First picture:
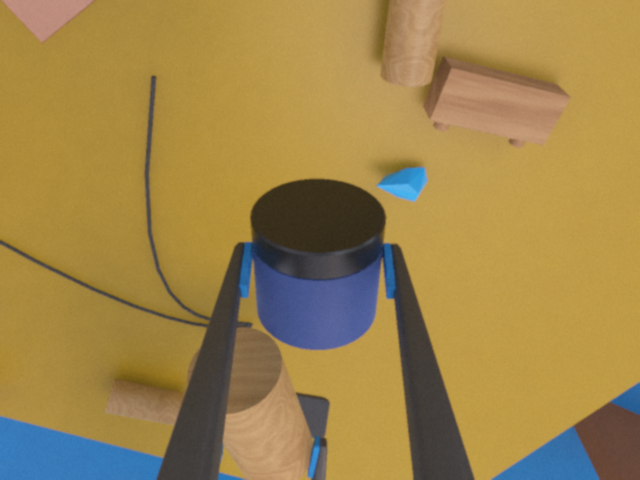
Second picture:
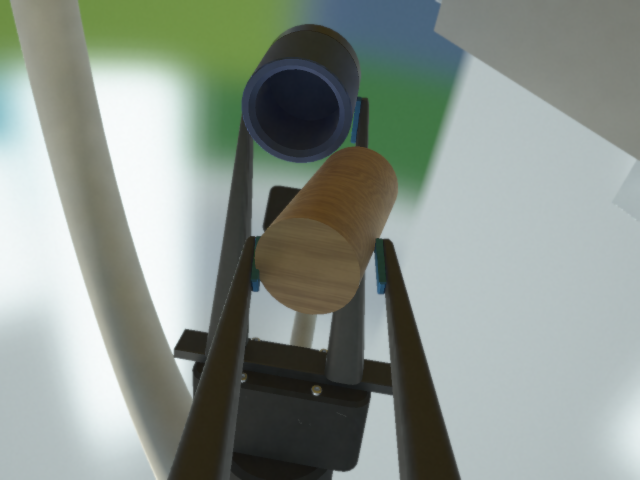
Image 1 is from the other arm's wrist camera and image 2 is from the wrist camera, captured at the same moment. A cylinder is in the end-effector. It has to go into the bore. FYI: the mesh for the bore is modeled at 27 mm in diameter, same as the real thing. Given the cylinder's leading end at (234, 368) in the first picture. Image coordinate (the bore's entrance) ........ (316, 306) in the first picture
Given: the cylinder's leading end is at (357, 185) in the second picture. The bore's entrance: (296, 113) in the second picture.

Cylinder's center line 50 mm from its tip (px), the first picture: (272, 443)
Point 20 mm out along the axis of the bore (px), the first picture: (315, 351)
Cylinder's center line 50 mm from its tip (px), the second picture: (313, 256)
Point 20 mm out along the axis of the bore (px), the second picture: (283, 143)
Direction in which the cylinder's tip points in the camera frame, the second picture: [0.30, -0.45, 0.84]
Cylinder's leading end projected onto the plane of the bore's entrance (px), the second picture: (358, 179)
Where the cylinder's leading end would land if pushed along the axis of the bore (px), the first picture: (233, 357)

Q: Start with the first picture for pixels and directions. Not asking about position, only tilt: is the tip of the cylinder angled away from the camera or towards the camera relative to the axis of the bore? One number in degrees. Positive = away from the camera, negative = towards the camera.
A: -8.5

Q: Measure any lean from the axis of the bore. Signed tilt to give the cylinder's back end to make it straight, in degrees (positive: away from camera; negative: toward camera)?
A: -8.5°

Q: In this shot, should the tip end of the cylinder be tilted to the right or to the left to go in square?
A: It should be tilted to the right.

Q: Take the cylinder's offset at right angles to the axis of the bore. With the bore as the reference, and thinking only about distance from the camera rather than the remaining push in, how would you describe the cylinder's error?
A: Closer to the camera than the target

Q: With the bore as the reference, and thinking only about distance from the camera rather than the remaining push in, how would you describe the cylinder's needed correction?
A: Further from the camera

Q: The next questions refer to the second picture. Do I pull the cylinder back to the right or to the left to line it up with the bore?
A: left

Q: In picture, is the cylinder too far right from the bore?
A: Yes

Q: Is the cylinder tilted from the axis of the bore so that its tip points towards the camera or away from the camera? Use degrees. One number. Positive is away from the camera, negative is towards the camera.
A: +8.0

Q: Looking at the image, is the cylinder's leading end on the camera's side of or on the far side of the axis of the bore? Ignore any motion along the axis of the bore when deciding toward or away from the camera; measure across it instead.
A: Far side

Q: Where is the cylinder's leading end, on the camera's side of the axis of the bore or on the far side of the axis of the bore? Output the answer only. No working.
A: Far side
